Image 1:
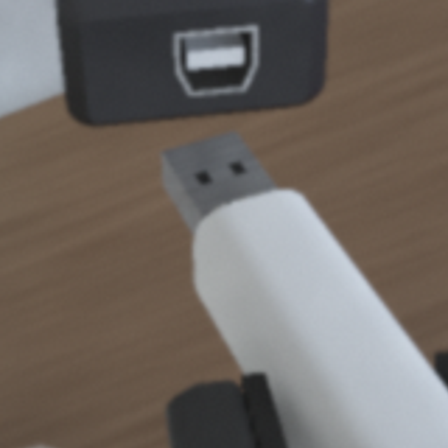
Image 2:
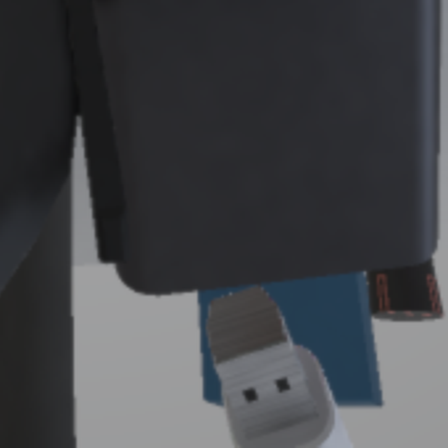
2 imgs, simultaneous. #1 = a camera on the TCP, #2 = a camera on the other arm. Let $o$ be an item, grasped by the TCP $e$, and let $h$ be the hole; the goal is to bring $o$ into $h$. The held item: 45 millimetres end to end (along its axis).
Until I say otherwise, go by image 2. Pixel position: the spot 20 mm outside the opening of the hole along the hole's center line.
(287, 370)
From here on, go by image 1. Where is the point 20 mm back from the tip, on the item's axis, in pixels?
(286, 300)
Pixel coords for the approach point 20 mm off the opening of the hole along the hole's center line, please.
(246, 175)
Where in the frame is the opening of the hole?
(216, 62)
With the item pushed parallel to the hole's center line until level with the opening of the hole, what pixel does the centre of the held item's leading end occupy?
(181, 82)
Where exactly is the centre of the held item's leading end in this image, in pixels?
(198, 167)
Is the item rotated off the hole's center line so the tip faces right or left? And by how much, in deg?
left, 15 deg
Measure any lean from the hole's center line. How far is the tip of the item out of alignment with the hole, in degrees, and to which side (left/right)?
15 degrees, left
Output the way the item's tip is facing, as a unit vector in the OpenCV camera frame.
[-0.35, -0.53, 0.77]
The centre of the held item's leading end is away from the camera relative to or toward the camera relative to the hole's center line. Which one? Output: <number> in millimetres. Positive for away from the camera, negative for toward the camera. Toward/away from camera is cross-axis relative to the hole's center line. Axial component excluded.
1.6
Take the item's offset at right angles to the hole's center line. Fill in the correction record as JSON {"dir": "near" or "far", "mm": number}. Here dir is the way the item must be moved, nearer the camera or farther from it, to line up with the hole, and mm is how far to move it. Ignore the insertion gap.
{"dir": "near", "mm": 1.6}
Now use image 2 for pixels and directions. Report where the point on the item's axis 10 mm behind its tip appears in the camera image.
(269, 385)
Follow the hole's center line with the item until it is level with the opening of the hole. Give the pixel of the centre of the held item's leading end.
(236, 205)
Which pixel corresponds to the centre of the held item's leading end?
(242, 320)
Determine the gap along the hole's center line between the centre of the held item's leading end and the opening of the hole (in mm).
15.2 mm
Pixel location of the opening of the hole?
(281, 218)
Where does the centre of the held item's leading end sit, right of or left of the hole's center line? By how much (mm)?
left, 4.5 mm
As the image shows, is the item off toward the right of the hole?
No
